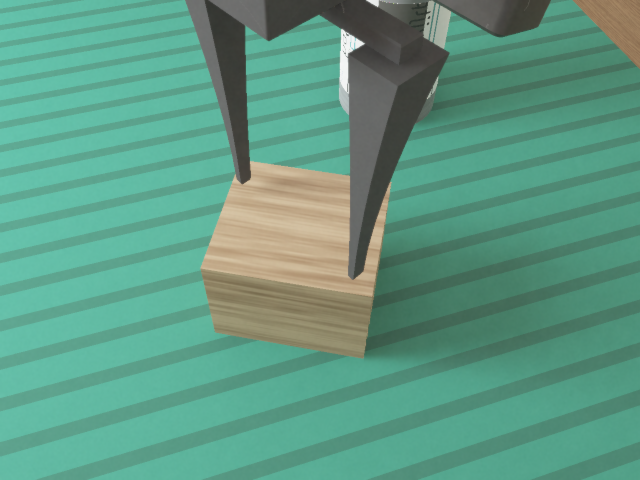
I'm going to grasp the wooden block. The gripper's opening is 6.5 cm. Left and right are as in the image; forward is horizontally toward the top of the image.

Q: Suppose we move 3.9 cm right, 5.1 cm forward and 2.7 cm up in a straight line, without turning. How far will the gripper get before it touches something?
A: All the way
